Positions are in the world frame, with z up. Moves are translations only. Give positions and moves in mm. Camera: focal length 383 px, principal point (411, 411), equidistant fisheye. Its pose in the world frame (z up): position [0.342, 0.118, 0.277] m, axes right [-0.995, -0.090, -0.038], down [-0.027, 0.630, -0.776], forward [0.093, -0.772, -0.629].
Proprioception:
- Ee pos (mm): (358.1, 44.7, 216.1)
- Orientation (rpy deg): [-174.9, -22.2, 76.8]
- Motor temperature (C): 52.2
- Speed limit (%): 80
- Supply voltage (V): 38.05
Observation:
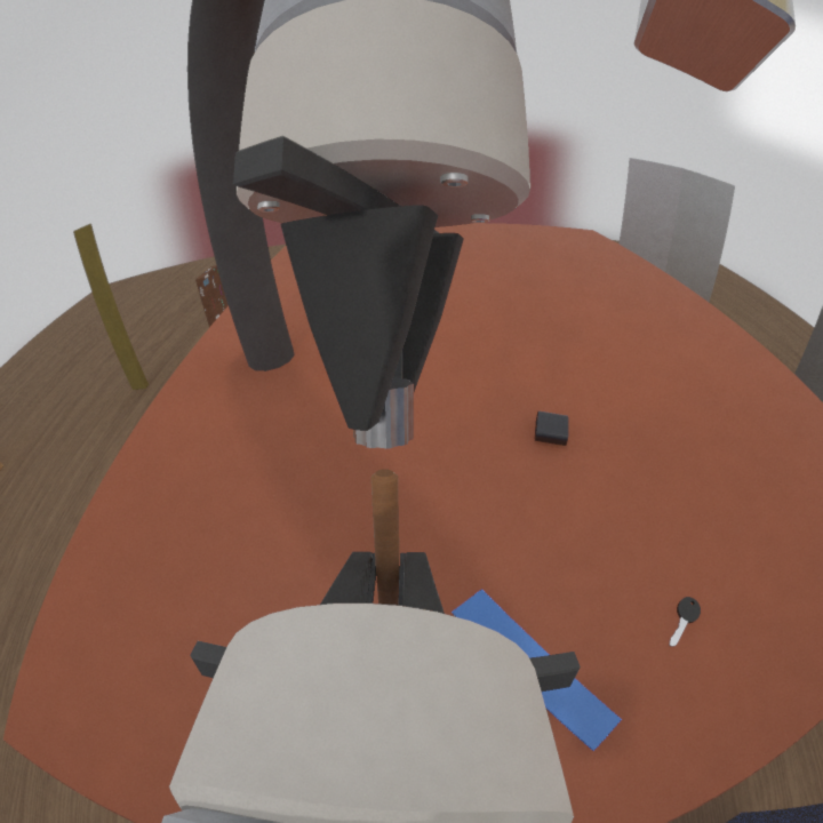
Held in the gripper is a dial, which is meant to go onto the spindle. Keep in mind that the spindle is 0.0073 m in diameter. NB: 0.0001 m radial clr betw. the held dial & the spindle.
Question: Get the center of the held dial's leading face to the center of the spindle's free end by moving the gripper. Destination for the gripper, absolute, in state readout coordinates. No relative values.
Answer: (358.1, 48.6, 206.7)

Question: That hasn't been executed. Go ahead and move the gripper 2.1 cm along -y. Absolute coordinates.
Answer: (358.1, 23.7, 216.1)
